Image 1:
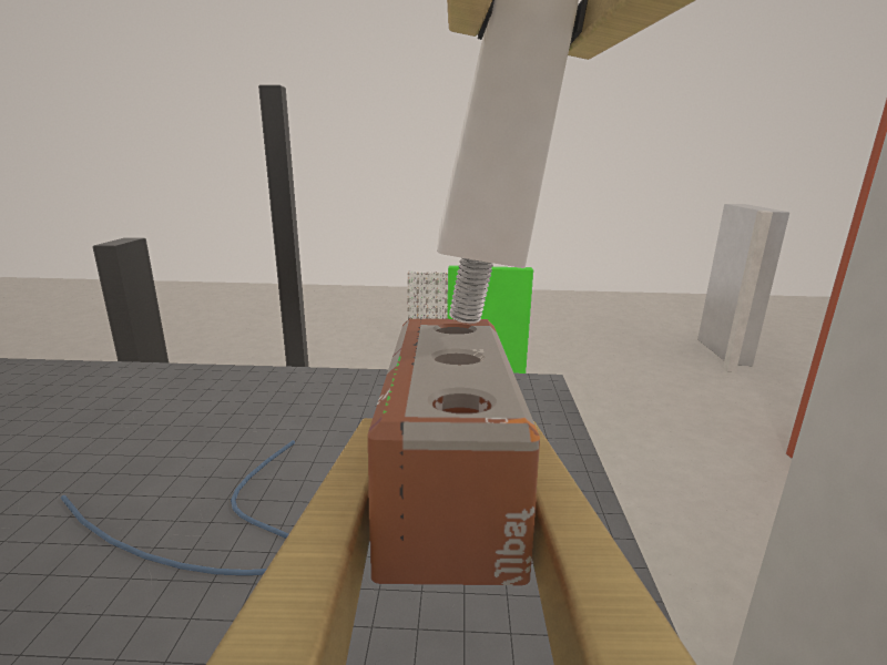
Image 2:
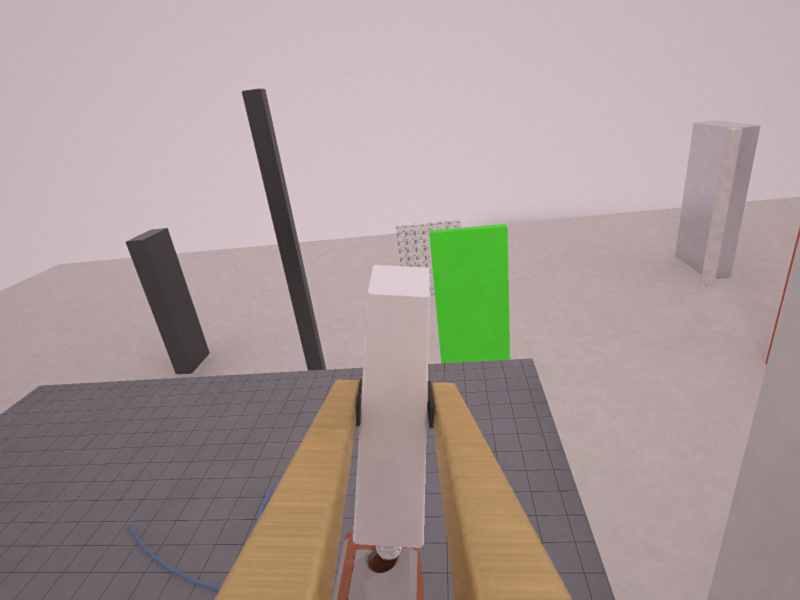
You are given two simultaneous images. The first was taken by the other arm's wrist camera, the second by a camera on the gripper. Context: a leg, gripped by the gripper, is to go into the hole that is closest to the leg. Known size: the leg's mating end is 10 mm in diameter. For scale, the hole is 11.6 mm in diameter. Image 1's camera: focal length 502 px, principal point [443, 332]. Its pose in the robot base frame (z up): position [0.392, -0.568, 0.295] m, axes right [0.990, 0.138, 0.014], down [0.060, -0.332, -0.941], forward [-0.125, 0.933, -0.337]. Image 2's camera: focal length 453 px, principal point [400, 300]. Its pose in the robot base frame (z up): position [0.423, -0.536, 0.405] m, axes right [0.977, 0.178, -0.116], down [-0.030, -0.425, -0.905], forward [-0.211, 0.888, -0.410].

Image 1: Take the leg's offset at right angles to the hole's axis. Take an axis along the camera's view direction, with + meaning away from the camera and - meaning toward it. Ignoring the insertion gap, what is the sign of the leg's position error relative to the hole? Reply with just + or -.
+
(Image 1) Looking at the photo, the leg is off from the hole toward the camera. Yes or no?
No
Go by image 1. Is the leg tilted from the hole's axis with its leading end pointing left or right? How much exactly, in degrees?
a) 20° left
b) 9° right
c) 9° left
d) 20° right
c
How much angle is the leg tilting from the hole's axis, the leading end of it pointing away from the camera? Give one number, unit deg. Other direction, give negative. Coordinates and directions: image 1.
12
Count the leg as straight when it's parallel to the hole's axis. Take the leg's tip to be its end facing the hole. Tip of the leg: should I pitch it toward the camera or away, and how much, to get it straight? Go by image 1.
Toward, 12°
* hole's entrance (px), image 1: [454, 328]
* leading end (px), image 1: [464, 316]
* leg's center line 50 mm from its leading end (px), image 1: [501, 145]
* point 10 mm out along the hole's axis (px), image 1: [455, 296]
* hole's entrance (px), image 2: [381, 557]
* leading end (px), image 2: [388, 547]
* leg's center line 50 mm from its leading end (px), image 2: [392, 462]
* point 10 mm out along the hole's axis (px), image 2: [378, 537]
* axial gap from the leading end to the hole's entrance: 3.3 mm
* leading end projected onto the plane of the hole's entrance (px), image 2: [389, 553]
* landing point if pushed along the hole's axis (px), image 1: [464, 327]
